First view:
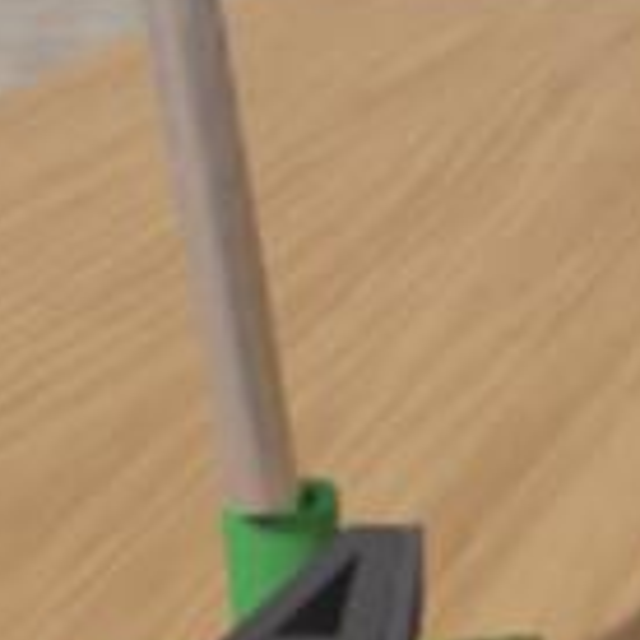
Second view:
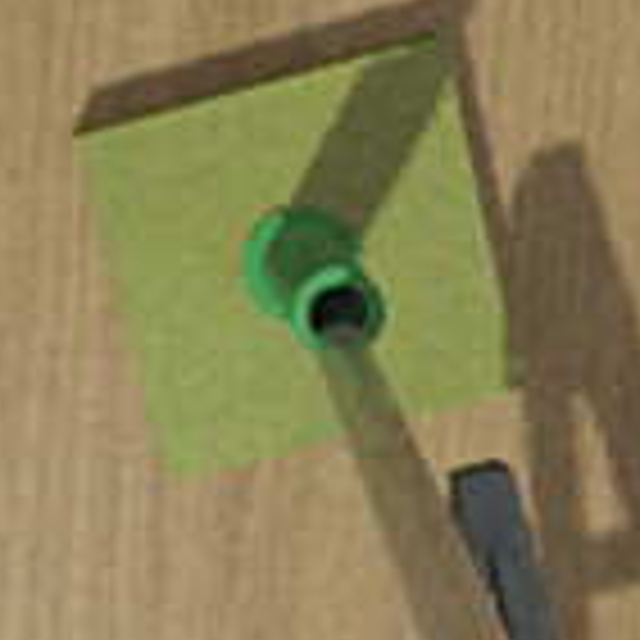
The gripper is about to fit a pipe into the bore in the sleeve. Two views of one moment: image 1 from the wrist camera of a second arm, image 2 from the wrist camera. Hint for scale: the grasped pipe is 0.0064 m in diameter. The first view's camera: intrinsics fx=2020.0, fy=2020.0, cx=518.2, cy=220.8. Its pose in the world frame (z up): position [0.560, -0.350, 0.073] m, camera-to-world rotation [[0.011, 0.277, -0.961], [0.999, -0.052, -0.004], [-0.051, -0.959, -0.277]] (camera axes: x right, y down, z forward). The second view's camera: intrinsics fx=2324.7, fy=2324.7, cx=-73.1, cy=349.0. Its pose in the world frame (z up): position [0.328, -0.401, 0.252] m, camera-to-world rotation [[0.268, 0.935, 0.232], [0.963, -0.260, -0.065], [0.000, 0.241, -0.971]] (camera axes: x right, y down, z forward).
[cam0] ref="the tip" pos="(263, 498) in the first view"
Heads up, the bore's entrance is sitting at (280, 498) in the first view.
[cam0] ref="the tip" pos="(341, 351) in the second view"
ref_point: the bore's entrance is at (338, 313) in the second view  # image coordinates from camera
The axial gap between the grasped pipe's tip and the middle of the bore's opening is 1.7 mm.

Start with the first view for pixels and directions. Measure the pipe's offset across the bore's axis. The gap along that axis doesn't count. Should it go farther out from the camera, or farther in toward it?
Farther out from the camera, 3.6 mm.
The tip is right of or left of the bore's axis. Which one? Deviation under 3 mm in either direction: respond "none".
none
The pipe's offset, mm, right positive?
-1.4 mm
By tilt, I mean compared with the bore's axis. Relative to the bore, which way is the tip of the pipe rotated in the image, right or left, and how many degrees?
Right, 4 degrees
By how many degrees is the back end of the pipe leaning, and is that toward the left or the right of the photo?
4°, toward the left.
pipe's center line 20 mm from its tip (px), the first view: (227, 277)
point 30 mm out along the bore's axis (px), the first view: (249, 167)
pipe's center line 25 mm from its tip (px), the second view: (369, 418)
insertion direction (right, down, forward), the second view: [0.00, -0.24, 0.97]
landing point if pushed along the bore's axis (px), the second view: (339, 348)
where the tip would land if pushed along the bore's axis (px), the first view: (265, 517)
